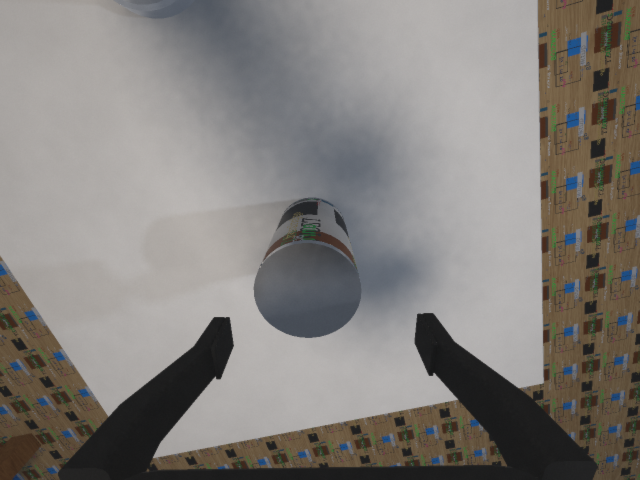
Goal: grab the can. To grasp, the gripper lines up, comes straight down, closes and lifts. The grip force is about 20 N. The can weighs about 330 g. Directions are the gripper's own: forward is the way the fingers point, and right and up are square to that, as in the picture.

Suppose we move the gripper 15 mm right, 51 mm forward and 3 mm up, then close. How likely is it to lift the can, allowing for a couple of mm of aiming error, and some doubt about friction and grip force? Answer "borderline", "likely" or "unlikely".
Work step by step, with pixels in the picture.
Open fingertips: (272, 283) and (416, 280)
Their height above the table: 93 mm
Way in: a finger hits the can at (265, 317).
Answer: unlikely

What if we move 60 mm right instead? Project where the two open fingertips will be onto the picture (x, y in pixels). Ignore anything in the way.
(340, 329) and (524, 326)

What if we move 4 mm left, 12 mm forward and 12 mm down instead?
(232, 336) and (400, 333)
